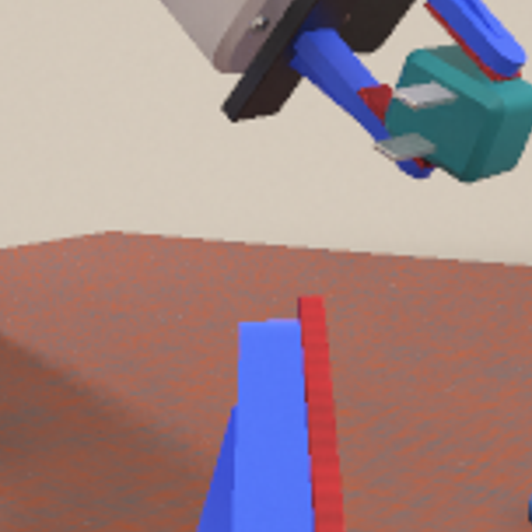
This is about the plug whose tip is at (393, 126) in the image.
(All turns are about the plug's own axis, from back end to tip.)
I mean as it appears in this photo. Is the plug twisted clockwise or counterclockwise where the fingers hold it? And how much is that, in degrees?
counterclockwise, 18 deg
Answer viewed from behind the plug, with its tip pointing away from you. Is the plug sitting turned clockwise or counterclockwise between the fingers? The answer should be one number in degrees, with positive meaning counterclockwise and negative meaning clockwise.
-18
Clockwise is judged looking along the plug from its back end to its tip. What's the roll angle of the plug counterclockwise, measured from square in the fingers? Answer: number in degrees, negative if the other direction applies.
-18
